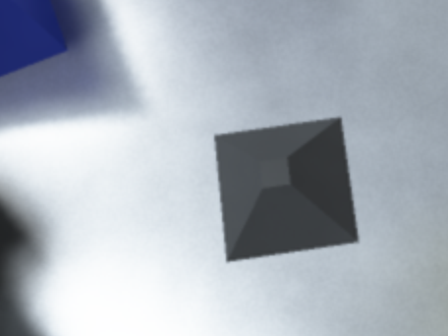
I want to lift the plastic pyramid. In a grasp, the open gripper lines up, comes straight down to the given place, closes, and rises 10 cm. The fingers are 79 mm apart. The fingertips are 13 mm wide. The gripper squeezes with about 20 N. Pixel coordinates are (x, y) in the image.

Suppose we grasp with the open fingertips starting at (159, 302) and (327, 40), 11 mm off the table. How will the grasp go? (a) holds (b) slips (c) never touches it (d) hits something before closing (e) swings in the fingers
b
